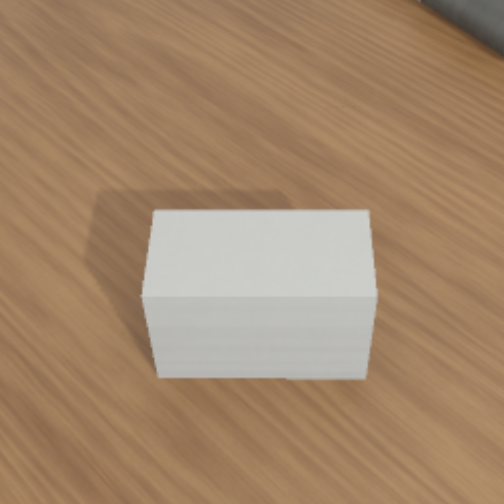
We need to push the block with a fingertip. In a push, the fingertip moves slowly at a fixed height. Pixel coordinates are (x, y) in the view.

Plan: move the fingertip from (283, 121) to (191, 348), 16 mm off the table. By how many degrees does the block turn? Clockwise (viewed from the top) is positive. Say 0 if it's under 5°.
-51
